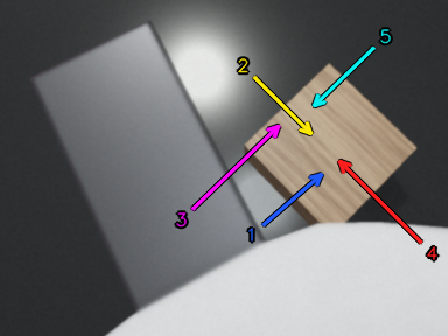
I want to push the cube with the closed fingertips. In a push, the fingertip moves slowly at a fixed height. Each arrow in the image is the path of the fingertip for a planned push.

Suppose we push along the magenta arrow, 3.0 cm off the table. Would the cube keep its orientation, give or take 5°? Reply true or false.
false
